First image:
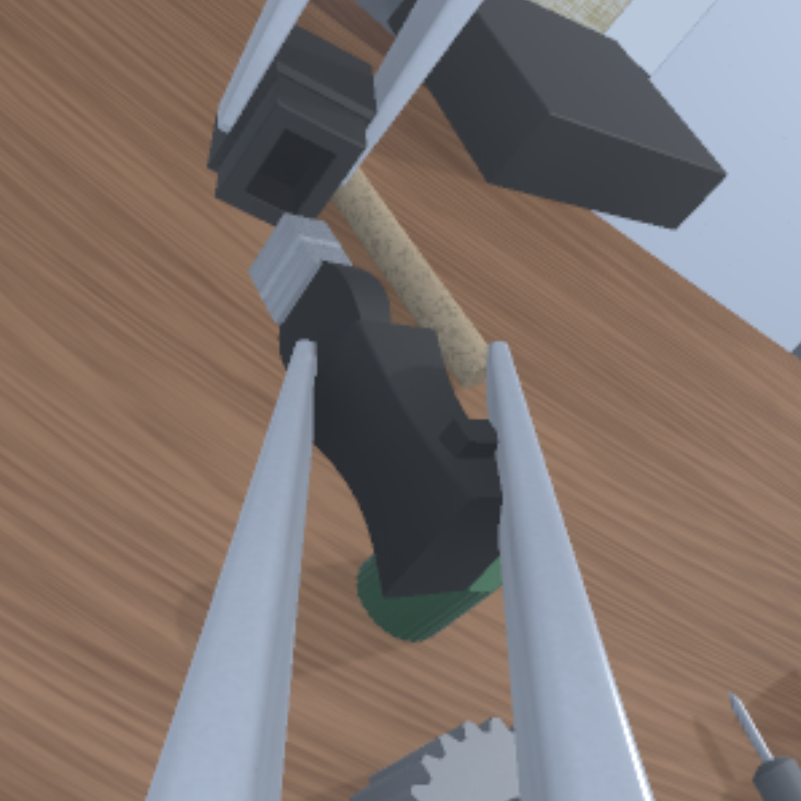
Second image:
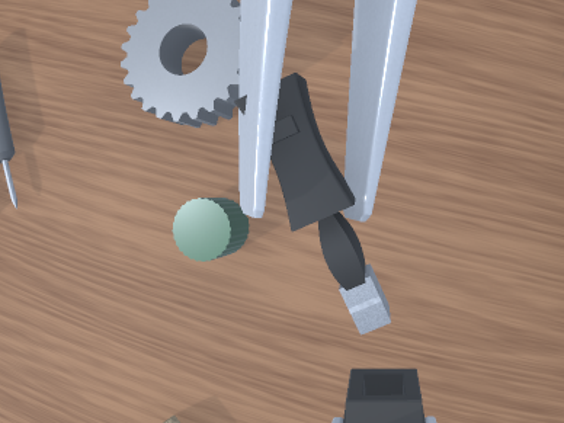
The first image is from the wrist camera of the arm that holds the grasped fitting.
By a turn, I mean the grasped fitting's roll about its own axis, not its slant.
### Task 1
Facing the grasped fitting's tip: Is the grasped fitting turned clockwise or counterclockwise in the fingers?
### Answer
counterclockwise
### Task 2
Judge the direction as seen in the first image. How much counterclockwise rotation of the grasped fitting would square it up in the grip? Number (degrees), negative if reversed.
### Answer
+34
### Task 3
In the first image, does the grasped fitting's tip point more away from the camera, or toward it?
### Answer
away
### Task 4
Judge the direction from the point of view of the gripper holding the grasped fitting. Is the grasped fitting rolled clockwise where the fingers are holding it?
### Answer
yes
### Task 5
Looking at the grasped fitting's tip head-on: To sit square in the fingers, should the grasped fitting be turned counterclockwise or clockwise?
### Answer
clockwise
